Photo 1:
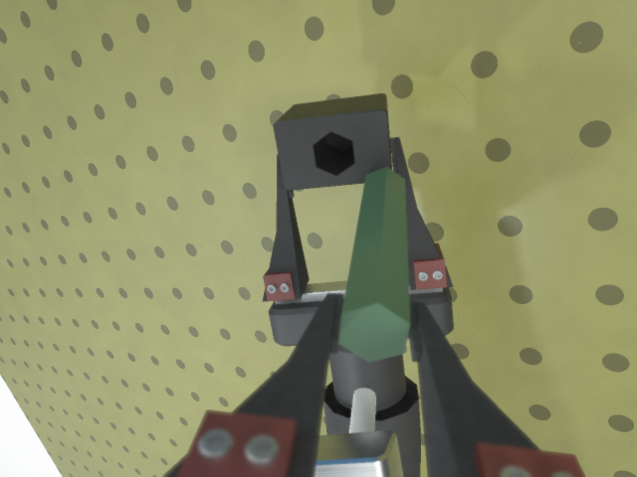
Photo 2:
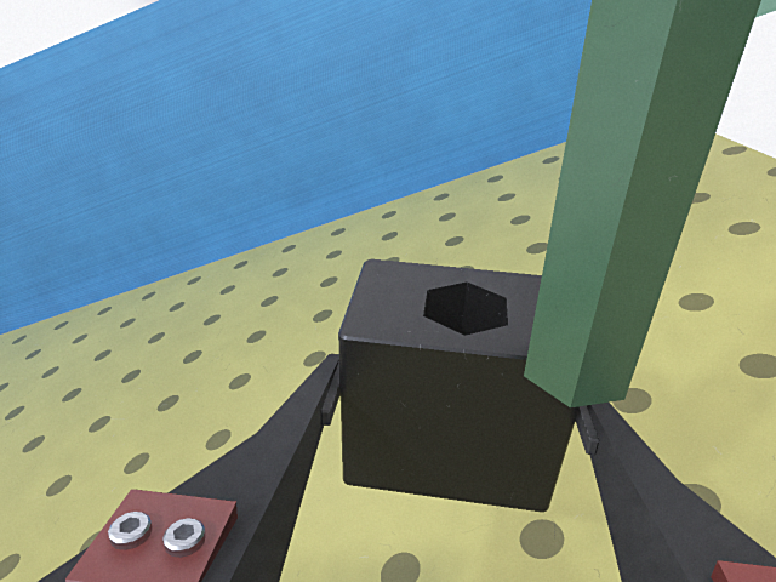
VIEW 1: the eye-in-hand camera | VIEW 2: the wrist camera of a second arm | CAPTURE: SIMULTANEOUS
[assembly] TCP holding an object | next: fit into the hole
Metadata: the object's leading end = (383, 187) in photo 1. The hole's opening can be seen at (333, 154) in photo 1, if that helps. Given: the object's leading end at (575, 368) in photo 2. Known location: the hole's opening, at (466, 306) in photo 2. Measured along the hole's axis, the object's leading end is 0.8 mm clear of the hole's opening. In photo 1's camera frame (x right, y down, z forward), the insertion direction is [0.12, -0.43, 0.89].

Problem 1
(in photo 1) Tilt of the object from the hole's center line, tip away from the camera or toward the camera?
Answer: Toward

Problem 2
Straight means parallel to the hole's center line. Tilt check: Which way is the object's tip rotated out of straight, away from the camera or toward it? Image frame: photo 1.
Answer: The tip is rotated 3° toward the camera.

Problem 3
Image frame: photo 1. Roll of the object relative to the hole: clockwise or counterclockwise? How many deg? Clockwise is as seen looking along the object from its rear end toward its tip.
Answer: 12° clockwise

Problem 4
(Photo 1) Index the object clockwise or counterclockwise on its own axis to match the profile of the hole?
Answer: Counterclockwise

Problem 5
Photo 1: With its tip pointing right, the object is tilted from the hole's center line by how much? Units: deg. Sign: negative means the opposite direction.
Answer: 1

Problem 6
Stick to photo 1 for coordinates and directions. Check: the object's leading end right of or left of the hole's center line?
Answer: Right

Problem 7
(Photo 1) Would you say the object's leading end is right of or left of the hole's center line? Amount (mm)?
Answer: 28.8 mm right

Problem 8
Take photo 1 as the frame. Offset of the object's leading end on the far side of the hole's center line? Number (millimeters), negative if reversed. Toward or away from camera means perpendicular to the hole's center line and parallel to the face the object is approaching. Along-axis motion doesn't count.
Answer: 14.0

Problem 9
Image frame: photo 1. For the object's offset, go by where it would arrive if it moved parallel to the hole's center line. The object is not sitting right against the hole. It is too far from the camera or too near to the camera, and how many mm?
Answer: Too far from the camera, by 14.0 mm.
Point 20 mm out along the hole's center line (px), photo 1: (330, 165)
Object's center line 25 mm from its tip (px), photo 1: (382, 207)
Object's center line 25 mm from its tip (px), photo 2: (599, 275)
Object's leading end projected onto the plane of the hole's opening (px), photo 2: (574, 371)
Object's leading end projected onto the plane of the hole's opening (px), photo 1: (383, 187)

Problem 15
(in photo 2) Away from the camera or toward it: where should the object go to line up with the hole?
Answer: Away from it

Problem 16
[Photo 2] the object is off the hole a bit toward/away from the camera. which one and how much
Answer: toward, 16.4 mm
